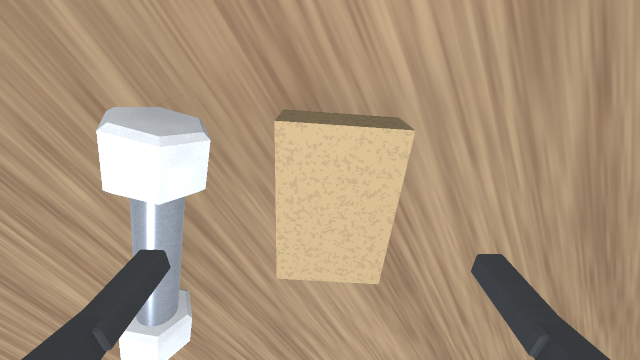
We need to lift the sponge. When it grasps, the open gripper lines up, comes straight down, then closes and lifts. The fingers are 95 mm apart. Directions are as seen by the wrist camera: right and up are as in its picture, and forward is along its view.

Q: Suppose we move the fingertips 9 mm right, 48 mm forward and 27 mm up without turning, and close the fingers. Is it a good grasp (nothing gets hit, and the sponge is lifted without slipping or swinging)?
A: Yes.

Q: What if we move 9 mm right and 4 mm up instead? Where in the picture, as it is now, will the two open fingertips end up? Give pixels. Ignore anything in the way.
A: (197, 245) and (501, 249)

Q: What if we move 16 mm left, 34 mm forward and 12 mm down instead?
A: (179, 262) and (389, 264)

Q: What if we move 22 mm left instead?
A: (97, 258) and (401, 262)

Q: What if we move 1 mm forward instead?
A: (171, 257) and (472, 261)

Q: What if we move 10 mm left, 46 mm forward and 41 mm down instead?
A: (206, 311) and (396, 314)

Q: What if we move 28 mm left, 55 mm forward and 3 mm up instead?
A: (180, 220) and (356, 222)
